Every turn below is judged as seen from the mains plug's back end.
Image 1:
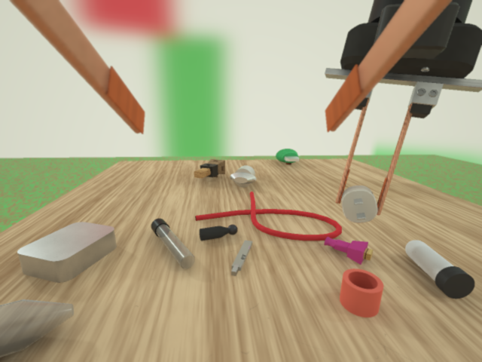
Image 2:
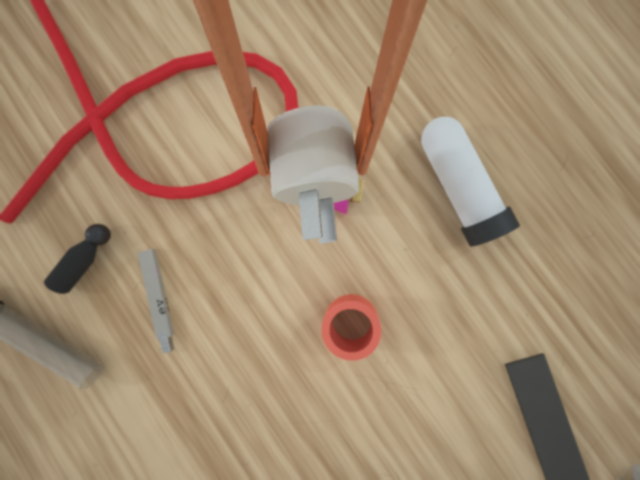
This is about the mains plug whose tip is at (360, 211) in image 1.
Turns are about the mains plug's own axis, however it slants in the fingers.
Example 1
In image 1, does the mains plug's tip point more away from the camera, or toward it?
toward

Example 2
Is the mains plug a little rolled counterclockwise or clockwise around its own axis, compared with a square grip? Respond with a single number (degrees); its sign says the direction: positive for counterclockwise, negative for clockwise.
-24.8

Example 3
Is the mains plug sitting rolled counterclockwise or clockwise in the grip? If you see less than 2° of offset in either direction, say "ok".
clockwise
